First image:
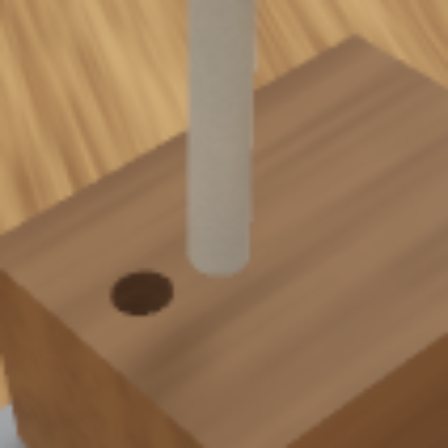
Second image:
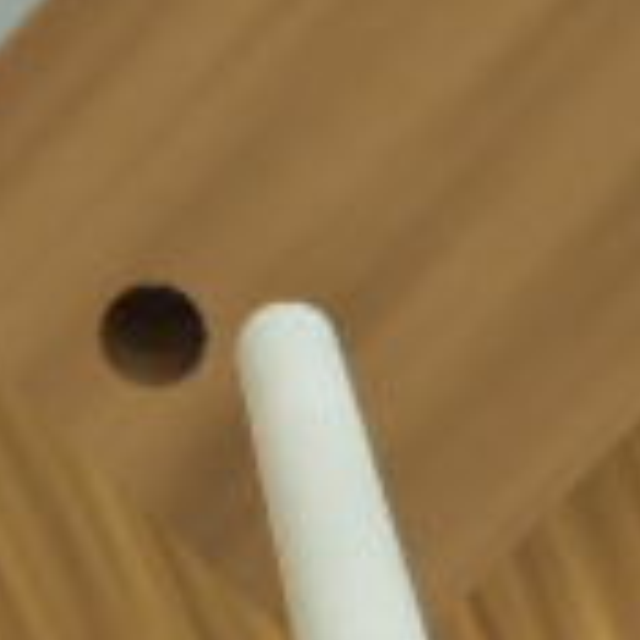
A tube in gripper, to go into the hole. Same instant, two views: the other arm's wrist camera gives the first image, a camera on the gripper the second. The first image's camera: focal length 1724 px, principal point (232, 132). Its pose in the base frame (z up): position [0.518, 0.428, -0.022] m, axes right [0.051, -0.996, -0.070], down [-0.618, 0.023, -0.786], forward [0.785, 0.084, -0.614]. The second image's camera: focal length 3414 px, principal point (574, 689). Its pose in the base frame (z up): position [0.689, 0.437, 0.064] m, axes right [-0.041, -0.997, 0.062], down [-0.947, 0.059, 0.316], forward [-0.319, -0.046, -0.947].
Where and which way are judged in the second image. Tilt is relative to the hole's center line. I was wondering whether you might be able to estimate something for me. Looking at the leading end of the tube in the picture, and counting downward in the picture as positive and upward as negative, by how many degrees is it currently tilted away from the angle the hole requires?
-4°
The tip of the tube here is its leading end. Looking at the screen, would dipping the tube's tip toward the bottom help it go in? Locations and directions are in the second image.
Yes
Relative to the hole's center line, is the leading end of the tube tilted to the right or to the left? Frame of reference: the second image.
left
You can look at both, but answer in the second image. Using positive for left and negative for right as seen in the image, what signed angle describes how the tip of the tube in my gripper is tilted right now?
5°
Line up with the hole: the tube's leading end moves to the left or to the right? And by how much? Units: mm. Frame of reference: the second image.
left, 8.2 mm
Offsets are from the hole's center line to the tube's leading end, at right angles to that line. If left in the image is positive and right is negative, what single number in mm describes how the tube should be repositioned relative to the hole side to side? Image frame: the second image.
+8.2 mm
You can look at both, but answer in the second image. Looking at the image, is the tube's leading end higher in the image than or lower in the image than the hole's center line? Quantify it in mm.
higher, 0.1 mm
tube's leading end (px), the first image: (219, 253)
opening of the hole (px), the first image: (142, 293)
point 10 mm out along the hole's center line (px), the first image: (131, 217)
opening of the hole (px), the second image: (153, 335)
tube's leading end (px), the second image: (287, 351)
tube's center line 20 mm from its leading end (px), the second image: (314, 459)
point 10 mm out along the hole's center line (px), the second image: (143, 373)
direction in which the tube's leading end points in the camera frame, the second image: [-0.15, -0.38, 0.91]
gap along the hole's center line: 5.3 mm
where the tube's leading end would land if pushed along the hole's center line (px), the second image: (288, 332)
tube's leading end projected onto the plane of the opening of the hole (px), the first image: (223, 293)
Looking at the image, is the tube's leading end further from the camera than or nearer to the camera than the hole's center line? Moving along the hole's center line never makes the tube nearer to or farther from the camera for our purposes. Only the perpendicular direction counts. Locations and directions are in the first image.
nearer
